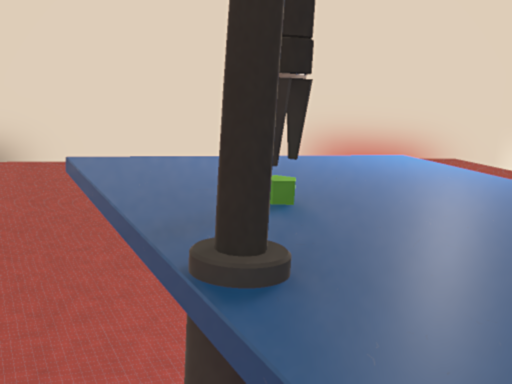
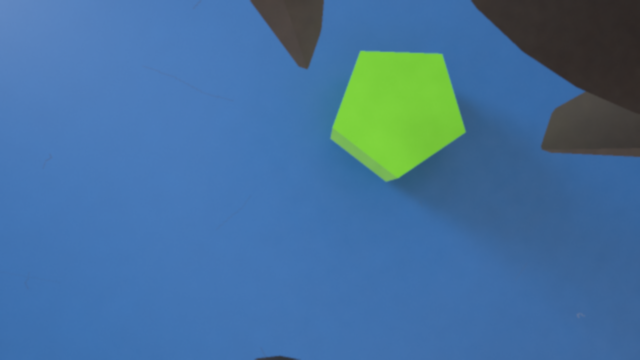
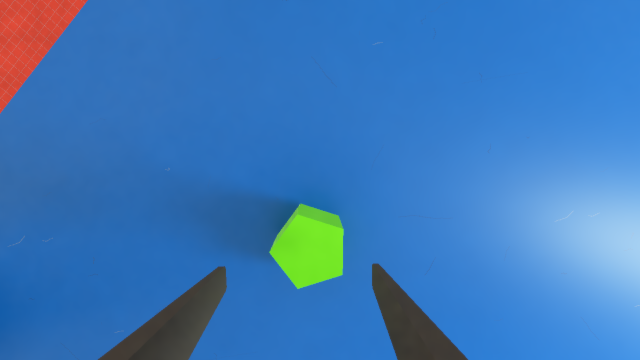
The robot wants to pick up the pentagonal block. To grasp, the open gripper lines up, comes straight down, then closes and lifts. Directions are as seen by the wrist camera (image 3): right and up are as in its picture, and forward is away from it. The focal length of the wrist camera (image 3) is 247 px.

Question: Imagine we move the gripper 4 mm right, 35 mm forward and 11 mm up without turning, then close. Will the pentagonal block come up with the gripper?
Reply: Yes.

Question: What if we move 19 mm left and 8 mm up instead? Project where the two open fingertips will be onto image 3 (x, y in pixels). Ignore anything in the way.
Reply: (191, 262) and (337, 260)

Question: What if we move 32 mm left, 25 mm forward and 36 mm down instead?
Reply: (191, 318) and (315, 315)
